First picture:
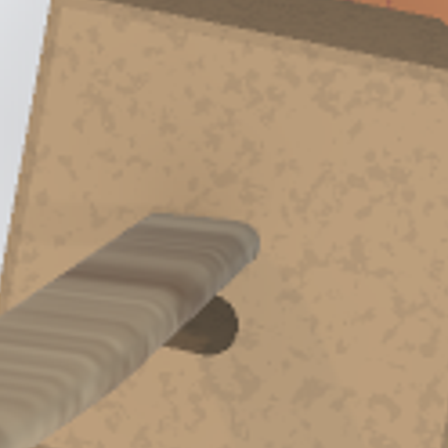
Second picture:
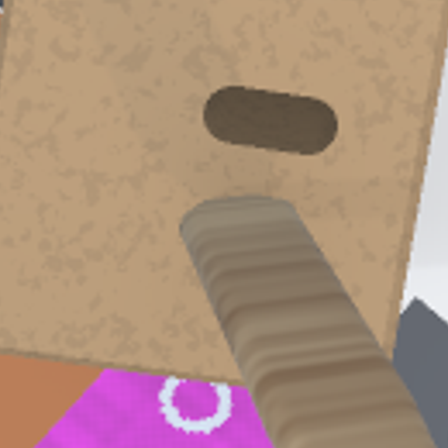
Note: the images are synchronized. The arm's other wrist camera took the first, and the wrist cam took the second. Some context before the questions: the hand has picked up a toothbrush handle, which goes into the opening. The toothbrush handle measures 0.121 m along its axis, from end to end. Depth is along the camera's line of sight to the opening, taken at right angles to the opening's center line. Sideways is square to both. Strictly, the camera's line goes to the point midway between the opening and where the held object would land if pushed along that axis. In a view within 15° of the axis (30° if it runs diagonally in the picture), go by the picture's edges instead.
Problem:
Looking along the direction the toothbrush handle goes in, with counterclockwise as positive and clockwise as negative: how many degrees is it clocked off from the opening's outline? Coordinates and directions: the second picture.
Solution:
10°
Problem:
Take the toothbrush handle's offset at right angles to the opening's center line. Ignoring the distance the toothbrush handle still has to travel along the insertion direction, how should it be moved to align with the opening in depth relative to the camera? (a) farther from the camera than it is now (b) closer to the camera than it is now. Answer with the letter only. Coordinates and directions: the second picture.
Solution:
b
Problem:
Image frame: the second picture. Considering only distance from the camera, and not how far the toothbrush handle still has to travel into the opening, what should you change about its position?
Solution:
Move it closer to the camera
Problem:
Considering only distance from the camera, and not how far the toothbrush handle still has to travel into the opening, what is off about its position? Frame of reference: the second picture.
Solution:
It is too far from the camera
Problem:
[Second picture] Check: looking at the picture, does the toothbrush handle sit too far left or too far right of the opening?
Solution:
Too far left
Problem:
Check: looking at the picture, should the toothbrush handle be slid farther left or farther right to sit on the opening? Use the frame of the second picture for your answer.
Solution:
Farther right
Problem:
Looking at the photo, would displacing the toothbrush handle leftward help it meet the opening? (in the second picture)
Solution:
No
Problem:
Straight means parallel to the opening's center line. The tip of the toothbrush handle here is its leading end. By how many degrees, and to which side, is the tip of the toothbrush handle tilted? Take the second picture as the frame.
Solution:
16° to the left
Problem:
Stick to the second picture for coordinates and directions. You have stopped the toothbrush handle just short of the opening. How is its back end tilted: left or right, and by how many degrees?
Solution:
Right, 16°
